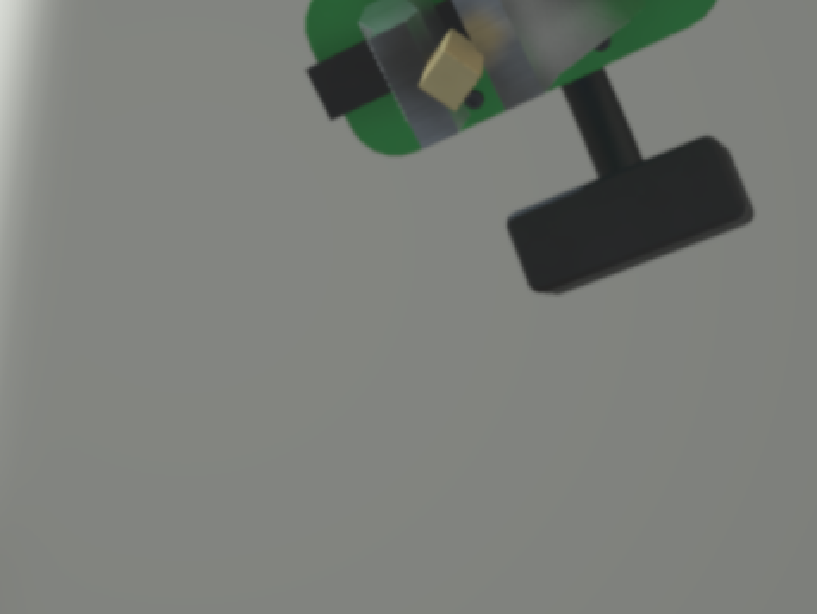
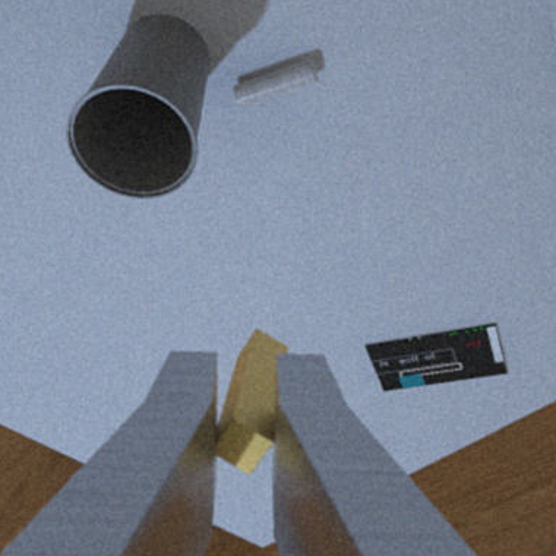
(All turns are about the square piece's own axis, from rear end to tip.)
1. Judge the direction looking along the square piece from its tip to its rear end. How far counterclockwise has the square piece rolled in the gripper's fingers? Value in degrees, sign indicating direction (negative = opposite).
+29
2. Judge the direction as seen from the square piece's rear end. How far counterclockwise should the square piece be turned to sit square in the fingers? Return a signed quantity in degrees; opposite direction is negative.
+29
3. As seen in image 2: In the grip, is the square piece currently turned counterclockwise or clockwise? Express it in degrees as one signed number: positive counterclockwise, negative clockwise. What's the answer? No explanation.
-29
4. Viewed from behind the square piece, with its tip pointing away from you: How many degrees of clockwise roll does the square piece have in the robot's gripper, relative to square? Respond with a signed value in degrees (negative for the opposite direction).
+29
